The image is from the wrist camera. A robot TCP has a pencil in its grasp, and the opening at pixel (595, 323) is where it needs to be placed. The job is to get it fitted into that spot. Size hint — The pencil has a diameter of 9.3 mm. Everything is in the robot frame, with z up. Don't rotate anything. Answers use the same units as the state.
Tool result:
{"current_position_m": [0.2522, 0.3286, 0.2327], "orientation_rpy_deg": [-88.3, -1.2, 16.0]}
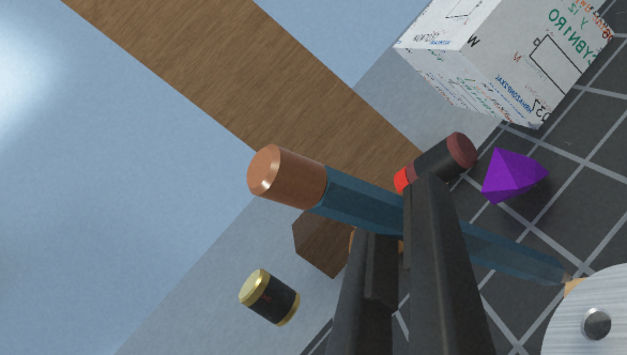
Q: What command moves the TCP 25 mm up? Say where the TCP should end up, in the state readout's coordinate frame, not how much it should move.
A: [0.2522, 0.3286, 0.2577]
